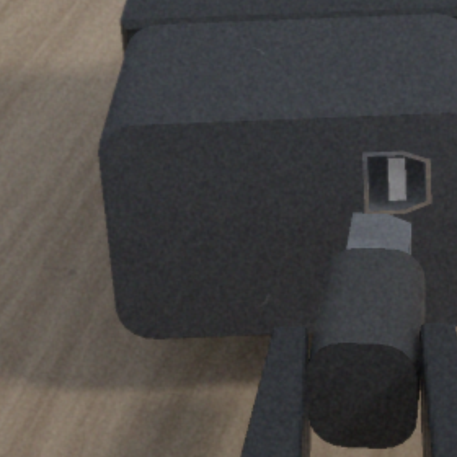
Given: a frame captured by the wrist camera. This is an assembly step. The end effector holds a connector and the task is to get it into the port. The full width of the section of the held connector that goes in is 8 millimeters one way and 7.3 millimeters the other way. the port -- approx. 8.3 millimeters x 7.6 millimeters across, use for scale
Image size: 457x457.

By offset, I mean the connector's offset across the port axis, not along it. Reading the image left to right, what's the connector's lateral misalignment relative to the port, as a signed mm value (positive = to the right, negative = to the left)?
-2.3 mm

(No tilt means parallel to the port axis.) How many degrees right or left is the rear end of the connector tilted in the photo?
5° left.

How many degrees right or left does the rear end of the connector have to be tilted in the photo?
5° right.

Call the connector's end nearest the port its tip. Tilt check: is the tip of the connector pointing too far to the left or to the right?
right

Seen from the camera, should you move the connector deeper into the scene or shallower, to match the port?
Shallower

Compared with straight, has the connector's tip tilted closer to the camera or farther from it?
Farther from the camera.

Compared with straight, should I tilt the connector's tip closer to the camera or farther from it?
Closer to the camera.
